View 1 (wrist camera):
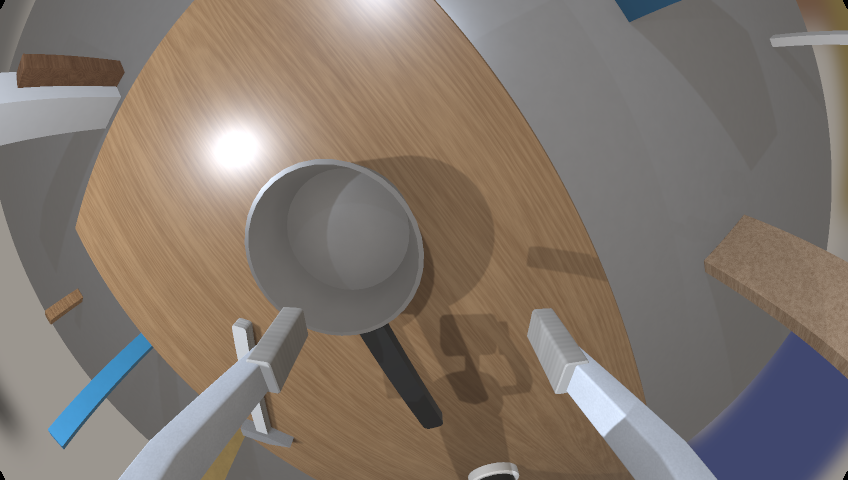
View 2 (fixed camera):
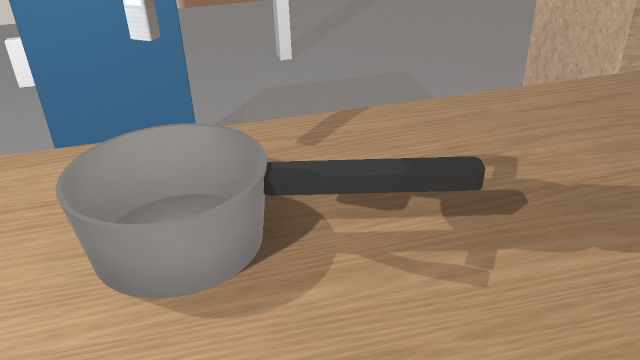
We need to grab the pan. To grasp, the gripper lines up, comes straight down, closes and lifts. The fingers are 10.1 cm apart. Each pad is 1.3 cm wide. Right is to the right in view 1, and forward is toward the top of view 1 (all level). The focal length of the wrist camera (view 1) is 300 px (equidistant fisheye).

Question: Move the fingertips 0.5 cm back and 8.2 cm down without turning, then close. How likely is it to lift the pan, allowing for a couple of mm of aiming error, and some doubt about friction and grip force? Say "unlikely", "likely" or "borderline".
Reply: unlikely
